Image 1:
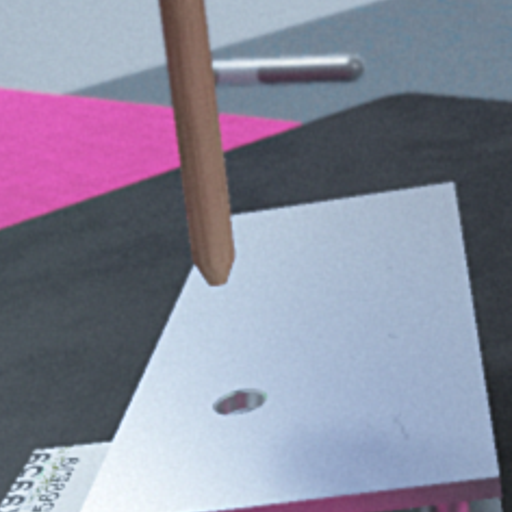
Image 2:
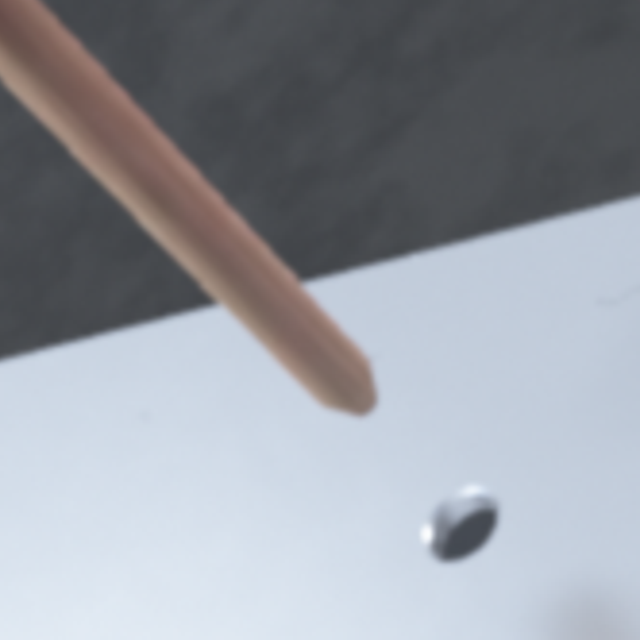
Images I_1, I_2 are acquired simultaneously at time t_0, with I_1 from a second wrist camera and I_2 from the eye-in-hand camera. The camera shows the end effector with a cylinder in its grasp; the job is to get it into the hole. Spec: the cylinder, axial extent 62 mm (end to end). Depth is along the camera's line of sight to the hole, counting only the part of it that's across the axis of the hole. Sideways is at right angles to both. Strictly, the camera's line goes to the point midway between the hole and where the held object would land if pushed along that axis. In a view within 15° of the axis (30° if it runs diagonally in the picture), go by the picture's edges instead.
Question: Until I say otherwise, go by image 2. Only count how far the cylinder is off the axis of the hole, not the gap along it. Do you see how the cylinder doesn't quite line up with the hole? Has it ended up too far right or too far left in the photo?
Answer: It's ended up too far right.

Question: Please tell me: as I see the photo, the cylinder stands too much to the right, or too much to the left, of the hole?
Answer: Too much to the right
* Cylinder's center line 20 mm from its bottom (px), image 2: (178, 207)
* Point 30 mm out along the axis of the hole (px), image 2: (222, 273)
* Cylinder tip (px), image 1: (217, 283)
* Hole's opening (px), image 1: (240, 401)
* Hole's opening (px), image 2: (461, 525)
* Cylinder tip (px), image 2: (366, 405)
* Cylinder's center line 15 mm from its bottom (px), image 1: (199, 141)
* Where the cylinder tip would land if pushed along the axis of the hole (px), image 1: (244, 403)
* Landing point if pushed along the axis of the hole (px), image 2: (470, 516)
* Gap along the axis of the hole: 14.3 mm

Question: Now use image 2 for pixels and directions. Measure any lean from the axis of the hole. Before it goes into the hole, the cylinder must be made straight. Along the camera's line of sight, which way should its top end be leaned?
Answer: Toward the camera

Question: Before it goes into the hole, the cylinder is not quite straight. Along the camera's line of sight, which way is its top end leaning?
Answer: Away from the camera
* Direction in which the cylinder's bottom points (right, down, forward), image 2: [0.63, 0.49, 0.60]
